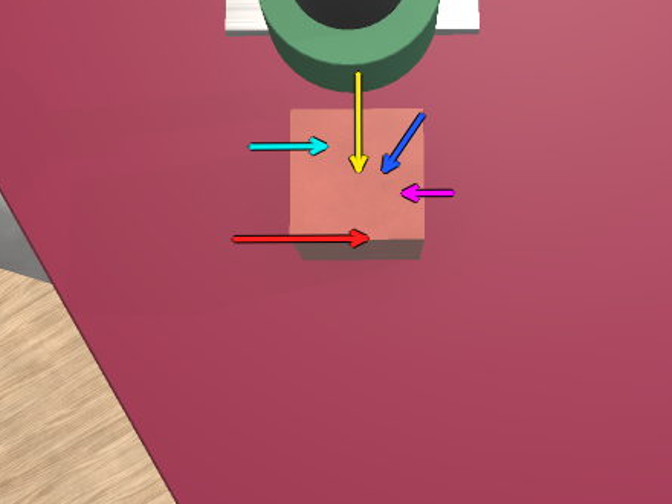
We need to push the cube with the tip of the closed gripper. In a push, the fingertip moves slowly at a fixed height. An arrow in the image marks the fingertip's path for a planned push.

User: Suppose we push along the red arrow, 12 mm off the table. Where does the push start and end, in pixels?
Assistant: From [234, 239] to [365, 238]

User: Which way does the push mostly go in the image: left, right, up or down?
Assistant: right

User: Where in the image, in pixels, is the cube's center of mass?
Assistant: [359, 189]

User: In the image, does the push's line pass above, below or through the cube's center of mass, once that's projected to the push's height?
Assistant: Below it

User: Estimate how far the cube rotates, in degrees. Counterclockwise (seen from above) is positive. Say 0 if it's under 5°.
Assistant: 47
